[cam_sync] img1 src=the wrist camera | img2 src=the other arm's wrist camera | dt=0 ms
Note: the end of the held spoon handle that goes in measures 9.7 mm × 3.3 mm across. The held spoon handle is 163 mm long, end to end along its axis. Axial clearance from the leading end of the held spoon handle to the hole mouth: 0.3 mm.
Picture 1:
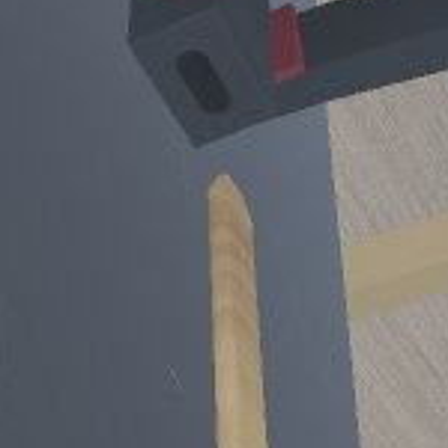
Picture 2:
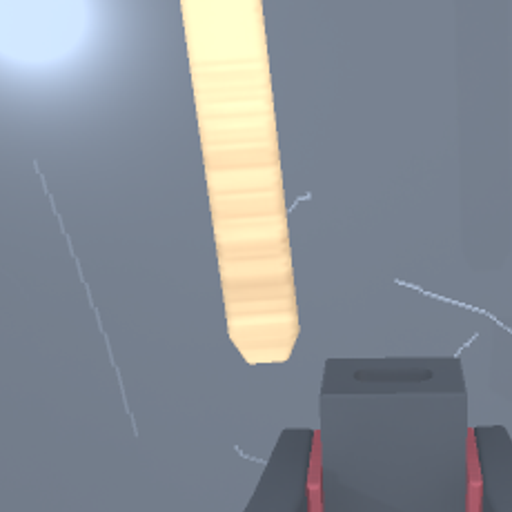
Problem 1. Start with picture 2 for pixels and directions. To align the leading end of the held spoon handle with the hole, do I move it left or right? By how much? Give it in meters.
right, 0.017 m

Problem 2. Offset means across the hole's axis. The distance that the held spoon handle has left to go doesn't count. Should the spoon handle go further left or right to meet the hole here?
right

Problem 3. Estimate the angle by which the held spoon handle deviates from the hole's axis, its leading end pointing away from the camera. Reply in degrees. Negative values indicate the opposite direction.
-0.4

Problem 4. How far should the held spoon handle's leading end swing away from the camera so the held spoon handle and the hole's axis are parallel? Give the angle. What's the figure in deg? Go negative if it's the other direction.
0.4

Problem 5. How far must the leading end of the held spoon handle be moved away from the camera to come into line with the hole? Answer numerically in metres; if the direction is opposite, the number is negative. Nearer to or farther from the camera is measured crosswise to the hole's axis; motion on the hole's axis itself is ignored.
-0.006

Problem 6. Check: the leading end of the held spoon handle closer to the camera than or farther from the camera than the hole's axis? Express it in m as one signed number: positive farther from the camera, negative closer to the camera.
0.006
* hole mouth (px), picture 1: x=204, y=83
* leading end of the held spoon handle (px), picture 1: x=229, y=187
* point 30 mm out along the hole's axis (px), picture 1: x=203, y=232
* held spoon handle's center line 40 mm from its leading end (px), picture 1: x=240, y=407
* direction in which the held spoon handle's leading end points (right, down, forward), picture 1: [-0.06, -0.79, 0.61]
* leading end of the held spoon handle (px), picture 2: x=267, y=359
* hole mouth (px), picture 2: x=393, y=374
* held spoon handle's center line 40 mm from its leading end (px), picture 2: x=229, y=61
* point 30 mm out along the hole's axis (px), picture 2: x=390, y=150
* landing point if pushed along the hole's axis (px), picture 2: x=268, y=361
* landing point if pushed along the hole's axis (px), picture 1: x=228, y=186

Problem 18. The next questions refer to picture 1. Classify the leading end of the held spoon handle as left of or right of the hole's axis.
right

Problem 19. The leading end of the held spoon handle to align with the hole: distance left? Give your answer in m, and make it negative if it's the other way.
0.003
